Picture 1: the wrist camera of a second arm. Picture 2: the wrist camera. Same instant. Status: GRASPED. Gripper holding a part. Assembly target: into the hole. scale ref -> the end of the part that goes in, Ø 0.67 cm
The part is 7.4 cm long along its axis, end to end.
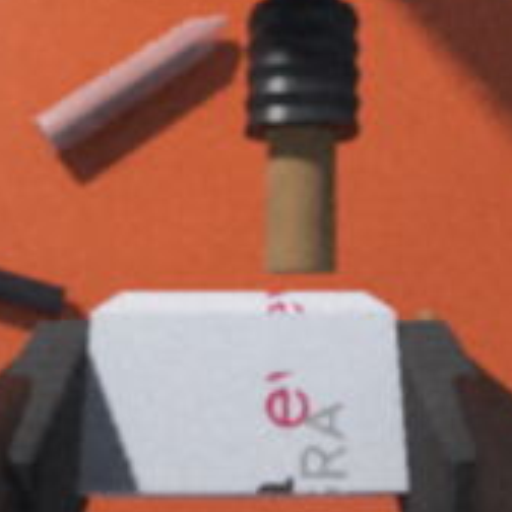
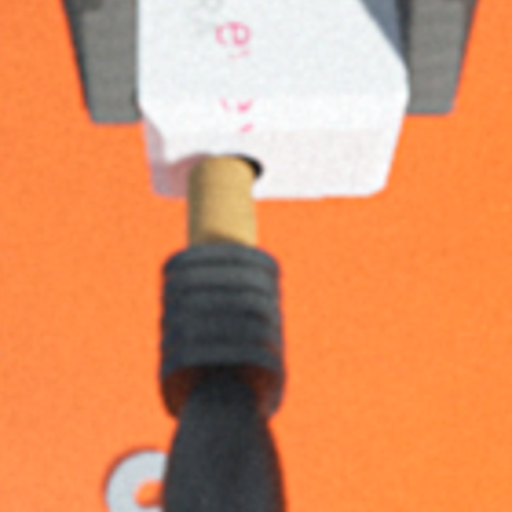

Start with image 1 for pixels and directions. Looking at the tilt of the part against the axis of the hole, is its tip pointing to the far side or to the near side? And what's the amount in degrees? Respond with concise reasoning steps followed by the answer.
Tip at [300, 273]
20 mm back along its center line: [302, 67]
If it were straight, that would be at [295, 83]
The difference has a component of 19.9 px to the near side
At about 4.67 px/mm, that's 19.9 / 4.67 = 4.3 mm
Its rear end leans asin(4.3 / 20) = 12° that way, so its tip points to the far side
Answer: far side, 12°

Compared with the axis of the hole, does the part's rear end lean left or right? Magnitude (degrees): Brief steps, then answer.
Tip at [300, 273]
20 mm back along its center line: [302, 67]
If it were straight, that would be at [295, 83]
The difference has a component of 6.8 px right
At about 9.87 px/mm, that's 6.8 / 9.87 = 0.7 mm
Its rear end leans asin(0.7 / 20) = 2° that way, so its tip points left
Answer: right, 2°

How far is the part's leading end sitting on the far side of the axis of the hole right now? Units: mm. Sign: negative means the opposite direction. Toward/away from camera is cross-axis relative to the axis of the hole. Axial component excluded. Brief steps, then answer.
Image 1: tip at [300, 273], hole at [287, 311]
Image 2: tip at [219, 178], hole at [230, 171]
Let g be the gap along the axis, d the offset away from image 1's camera, and s the offset to the right in image 1
s ≈ 1.3 mm
In image 1 it looks 3.4 mm out along the axis: 0.98 g - 0.22 d = 3.4
In image 2 it looks 0.7 mm out along the axis: 0.85 g + 0.53 d - 0.05 s = 0.7
Solving: g = 2.8 mm, d = -3.0 mm
Answer: -3.0
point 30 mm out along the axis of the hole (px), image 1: [281, 39]
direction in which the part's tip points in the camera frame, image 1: [-0.02, 0.97, -0.25]
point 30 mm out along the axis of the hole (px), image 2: [242, 451]
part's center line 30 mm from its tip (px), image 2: [222, 443]
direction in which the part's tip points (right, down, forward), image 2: [-0.01, -0.81, 0.59]
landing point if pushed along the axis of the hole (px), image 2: [218, 154]
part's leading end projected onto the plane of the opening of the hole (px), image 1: [301, 303]

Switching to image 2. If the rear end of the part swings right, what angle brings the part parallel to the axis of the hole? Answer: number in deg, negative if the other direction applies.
1
